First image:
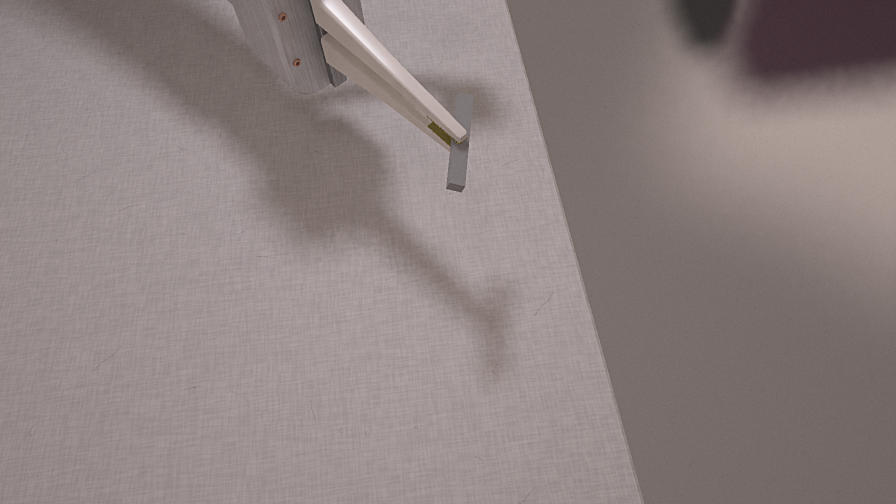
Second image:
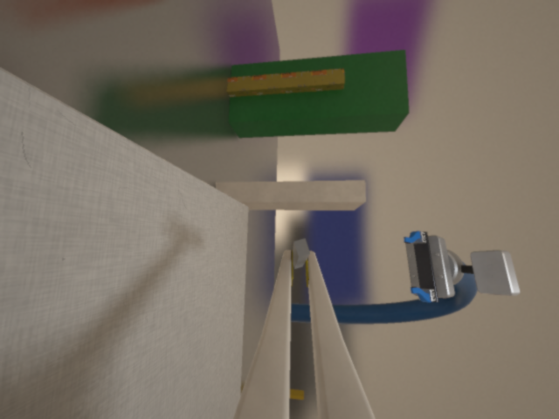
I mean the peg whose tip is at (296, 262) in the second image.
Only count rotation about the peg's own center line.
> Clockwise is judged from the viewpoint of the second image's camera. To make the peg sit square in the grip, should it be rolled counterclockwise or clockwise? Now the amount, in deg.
Clockwise, 18 deg

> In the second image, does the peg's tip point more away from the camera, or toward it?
Away

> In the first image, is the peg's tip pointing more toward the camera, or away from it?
Toward

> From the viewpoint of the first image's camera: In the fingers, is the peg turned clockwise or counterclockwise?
Clockwise
